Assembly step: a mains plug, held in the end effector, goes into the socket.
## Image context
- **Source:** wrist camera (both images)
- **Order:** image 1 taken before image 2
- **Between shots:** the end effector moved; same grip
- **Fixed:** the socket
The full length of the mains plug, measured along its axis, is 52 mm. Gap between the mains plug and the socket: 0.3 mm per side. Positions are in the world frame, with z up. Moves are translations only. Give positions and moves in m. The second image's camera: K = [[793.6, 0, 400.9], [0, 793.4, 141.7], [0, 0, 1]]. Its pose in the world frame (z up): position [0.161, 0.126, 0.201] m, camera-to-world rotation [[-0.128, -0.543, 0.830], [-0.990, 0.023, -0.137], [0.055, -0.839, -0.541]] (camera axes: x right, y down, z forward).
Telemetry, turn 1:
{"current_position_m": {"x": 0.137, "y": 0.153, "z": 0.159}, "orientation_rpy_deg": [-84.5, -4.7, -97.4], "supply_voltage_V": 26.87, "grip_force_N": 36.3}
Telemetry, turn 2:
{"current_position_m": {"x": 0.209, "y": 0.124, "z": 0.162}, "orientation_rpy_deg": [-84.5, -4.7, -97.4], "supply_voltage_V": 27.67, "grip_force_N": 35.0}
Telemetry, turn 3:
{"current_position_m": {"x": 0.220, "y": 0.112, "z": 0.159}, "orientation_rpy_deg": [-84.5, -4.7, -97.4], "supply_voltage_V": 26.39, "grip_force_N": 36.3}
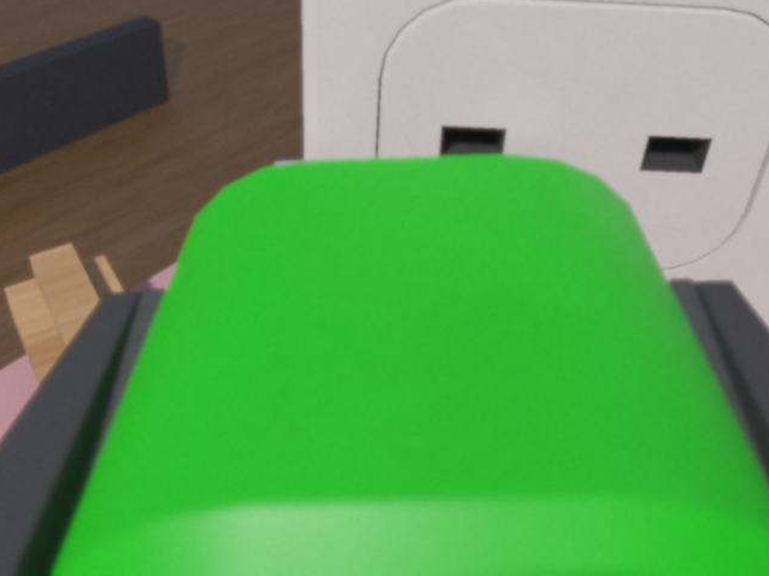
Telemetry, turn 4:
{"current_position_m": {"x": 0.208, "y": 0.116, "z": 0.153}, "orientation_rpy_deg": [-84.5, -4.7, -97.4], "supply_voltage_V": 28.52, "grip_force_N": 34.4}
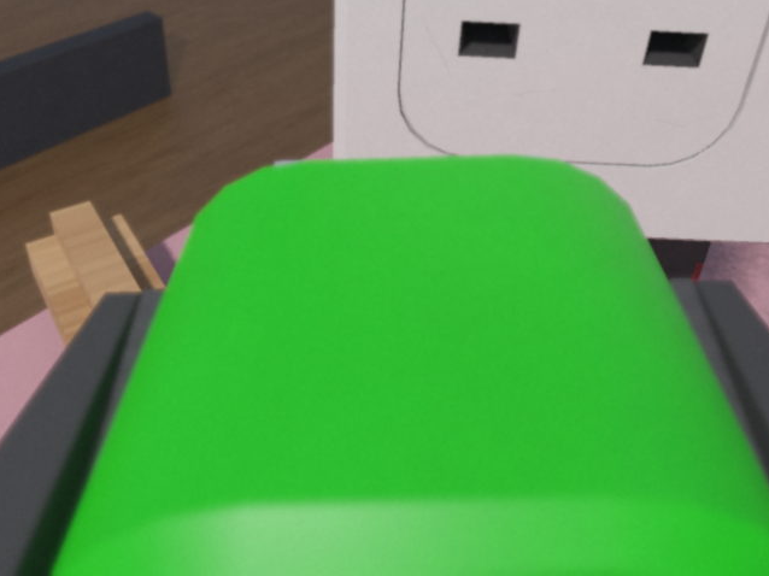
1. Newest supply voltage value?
28.52 V
